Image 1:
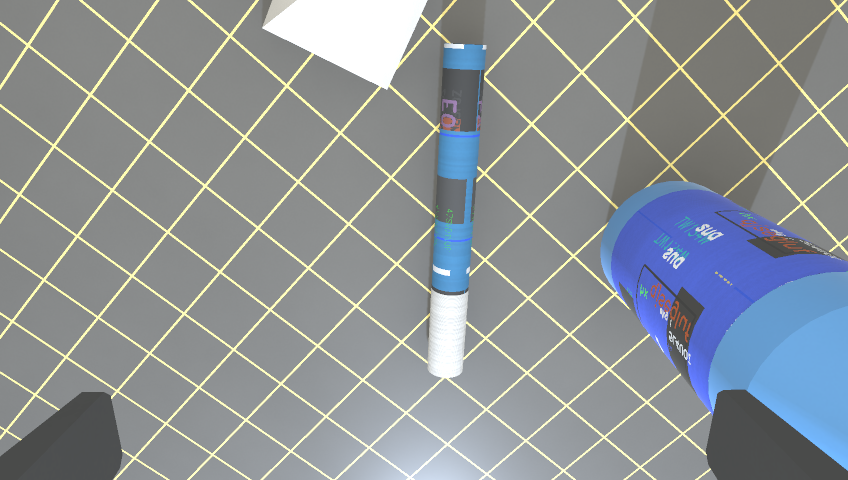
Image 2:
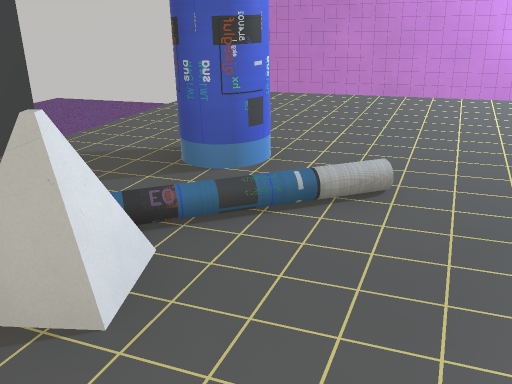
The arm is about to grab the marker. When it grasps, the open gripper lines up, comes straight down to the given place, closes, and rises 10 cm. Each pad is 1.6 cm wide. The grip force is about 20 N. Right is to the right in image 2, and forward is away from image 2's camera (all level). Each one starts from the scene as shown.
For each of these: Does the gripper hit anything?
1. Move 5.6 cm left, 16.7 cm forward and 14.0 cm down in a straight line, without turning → Yes.
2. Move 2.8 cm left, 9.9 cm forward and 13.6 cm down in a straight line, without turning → Yes.
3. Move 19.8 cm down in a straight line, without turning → Yes.
